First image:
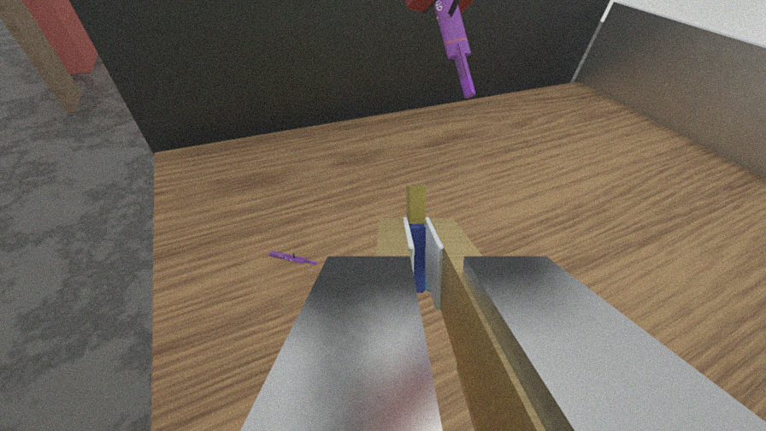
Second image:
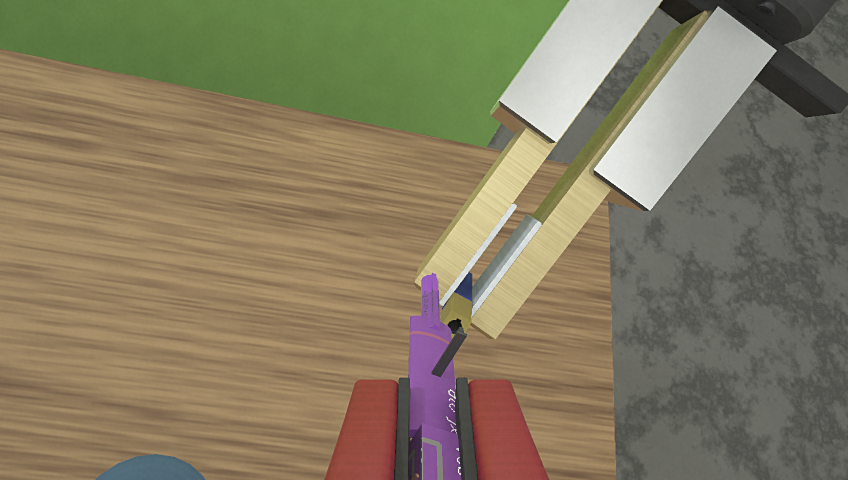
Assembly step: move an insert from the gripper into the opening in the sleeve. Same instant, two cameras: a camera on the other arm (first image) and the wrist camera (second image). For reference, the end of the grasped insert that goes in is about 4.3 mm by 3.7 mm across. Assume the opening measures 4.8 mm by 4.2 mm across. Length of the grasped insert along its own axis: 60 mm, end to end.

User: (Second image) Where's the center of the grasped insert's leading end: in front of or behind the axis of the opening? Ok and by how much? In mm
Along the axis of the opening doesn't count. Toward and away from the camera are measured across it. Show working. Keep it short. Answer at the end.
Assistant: The second image: tip at (429, 281), opening at (454, 327)
The first image: tip at (470, 95), opening at (416, 185)
Let g be the gap along the axis, d the offset away from the second image's camera, and s the offset to the right in the second image
s ≈ -7.7 mm
In the second image it looks -8.9 mm out along the axis: 0.39 g + 0.92 d + 0.06 s = -8.9
In the first image it looks 30.4 mm out along the axis: 1.0 g + 0.04 d - 0.02 s = 30.4
Solving: g = 31.1 mm, d = -22.4 mm
So: in front, 22.4 mm

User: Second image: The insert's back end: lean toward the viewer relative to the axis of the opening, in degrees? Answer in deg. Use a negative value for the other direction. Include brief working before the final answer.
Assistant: If it were straight, the insert would be seen about 19° from end-on
It's seen about 34° from end-on
Its back end leans 34 - 19 = 15° away from the viewer, so its tip points toward the viewer
So: -15

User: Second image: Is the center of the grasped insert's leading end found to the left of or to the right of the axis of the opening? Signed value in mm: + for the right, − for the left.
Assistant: -7.7

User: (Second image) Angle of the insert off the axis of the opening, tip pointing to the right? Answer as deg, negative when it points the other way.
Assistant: -8
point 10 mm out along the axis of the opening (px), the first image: (416, 160)
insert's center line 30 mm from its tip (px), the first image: (447, 12)
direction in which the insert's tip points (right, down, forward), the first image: [0.25, 0.97, -0.02]
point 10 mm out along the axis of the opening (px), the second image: (453, 342)
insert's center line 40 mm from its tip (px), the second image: (433, 436)
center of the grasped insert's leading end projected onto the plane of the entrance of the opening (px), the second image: (439, 245)
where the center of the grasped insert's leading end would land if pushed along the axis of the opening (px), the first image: (467, 186)
